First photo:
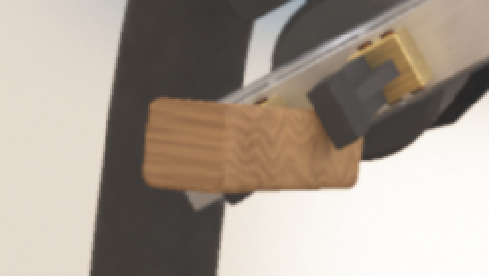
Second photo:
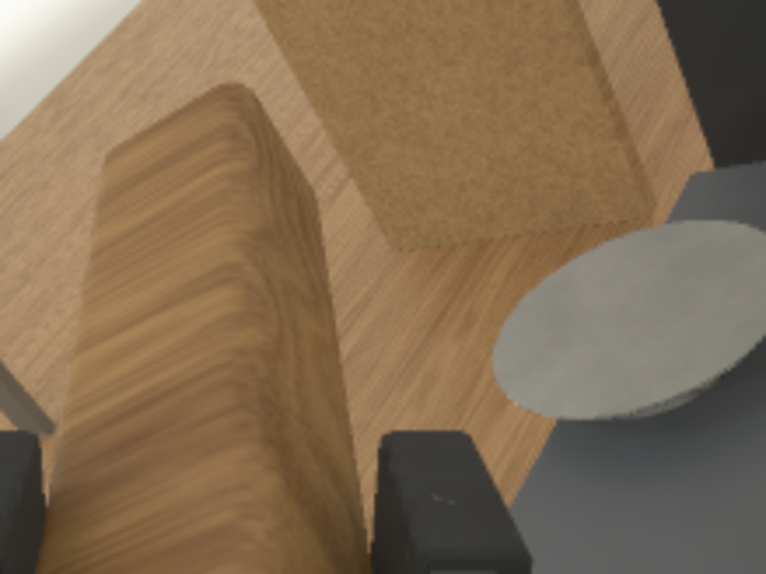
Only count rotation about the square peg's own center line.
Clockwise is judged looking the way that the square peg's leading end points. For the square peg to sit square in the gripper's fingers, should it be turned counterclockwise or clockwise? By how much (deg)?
31.7° clockwise
